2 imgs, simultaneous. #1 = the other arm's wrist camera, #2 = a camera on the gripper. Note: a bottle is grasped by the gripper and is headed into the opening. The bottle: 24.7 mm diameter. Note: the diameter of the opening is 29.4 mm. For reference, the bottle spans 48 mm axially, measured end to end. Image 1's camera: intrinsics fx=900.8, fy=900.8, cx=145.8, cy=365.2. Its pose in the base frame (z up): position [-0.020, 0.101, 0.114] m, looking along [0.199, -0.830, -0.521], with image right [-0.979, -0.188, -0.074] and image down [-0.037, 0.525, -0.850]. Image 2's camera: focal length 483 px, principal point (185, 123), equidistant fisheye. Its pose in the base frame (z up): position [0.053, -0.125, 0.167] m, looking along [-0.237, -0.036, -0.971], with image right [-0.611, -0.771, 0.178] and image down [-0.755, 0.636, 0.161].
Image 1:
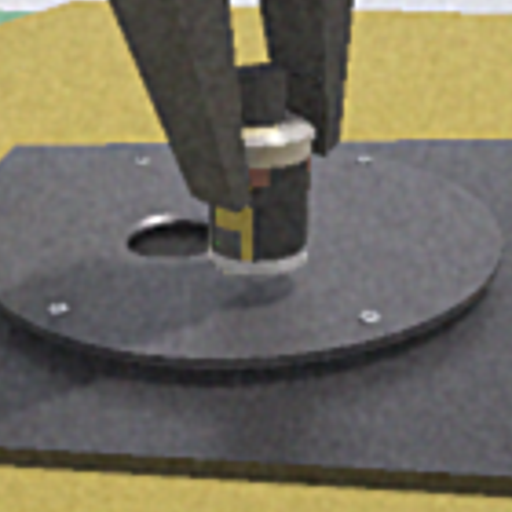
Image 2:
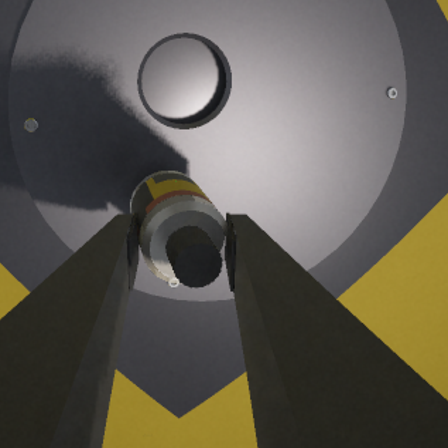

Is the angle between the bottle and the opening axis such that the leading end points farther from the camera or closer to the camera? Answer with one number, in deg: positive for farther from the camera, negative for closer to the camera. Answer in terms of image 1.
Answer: -1
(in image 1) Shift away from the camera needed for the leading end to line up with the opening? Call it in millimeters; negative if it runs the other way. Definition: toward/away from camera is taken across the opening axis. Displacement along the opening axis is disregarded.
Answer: 35
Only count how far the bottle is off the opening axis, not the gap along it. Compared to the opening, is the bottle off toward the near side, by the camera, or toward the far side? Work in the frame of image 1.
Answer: Toward the near side, 35 mm.
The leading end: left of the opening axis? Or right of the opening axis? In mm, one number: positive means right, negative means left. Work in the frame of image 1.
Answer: 22
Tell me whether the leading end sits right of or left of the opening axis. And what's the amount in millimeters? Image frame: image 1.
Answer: 22 mm right
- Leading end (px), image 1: (257, 261)
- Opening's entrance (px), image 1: (175, 235)
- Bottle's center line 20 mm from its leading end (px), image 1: (258, 186)
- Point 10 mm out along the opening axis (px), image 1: (173, 202)
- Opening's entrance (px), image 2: (185, 81)
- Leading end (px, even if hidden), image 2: (165, 204)
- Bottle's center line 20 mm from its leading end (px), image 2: (177, 225)
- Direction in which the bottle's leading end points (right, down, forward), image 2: [-0.20, -0.16, 0.97]
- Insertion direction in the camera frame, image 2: [-0.18, -0.16, 0.97]
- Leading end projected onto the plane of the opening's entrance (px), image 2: (163, 198)
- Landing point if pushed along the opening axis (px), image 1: (257, 284)
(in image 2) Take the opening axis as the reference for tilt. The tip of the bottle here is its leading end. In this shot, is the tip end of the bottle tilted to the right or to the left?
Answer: It's tilted to the left.
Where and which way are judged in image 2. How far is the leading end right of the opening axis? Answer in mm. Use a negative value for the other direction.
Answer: -8
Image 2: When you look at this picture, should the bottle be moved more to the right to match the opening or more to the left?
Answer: right
